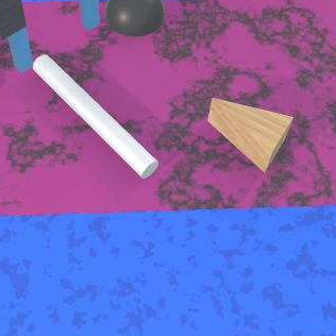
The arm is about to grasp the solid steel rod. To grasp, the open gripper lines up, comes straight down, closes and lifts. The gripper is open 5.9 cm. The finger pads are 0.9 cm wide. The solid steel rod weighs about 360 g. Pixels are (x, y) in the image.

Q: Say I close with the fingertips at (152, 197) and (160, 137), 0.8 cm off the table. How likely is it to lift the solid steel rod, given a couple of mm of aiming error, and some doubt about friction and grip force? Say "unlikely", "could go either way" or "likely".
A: unlikely
